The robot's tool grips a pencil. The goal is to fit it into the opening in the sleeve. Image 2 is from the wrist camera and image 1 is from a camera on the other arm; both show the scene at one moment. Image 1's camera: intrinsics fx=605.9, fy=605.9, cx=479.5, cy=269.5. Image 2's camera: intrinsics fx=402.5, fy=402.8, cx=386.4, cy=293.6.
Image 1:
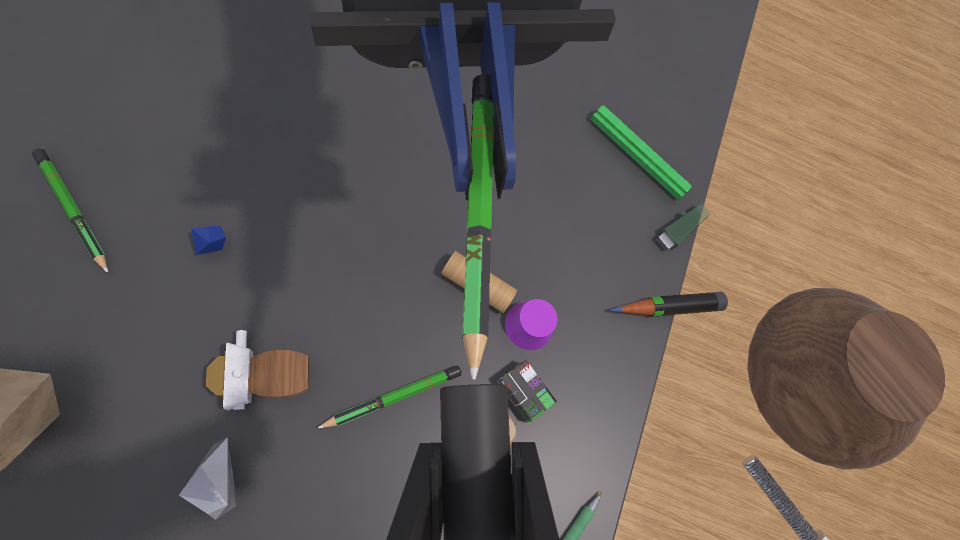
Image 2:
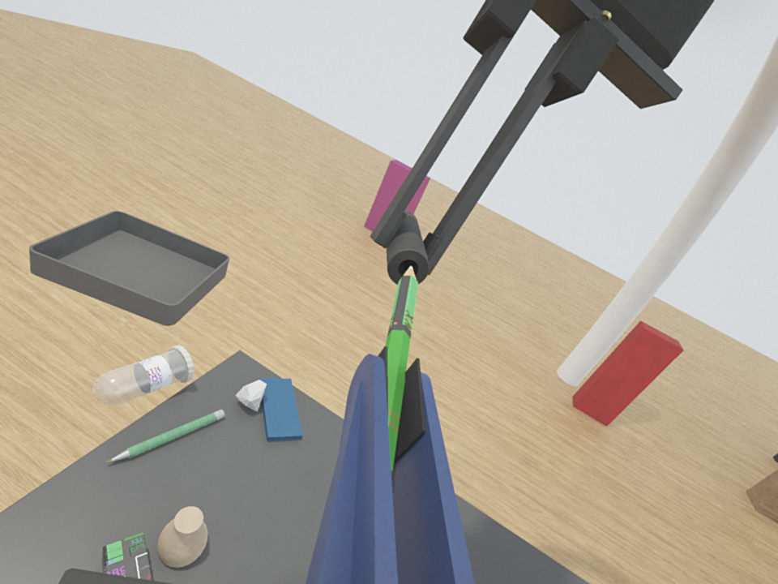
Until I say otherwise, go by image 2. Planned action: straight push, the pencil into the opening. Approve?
No. Swing the pencil's rear end 10 degrees right and 5 degrees closer to the camera, pivoting on its leading end. Move the pencil 1.2 mm left and 1.4 mm farther from the camera. Then guide it straight in.
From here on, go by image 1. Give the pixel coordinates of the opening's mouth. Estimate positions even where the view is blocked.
(473, 386)
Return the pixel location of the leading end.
(473, 379)
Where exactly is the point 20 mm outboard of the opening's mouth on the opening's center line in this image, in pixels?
(470, 310)
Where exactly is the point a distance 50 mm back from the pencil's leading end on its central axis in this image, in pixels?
(479, 211)
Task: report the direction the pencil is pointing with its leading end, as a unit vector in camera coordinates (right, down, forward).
[-0.03, 0.91, -0.42]
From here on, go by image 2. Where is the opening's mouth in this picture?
(408, 269)
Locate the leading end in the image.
(411, 267)
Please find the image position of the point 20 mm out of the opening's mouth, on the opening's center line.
(412, 292)
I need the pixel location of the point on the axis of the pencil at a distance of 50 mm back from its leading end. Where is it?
(396, 352)
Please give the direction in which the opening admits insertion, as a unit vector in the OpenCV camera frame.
[-0.02, -0.49, 0.87]
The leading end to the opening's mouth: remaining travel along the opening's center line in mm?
1.6 mm
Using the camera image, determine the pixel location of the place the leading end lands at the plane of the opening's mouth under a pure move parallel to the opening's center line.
(410, 265)
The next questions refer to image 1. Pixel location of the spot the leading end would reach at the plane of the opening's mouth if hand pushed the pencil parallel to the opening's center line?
(473, 386)
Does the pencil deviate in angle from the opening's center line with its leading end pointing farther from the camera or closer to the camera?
closer
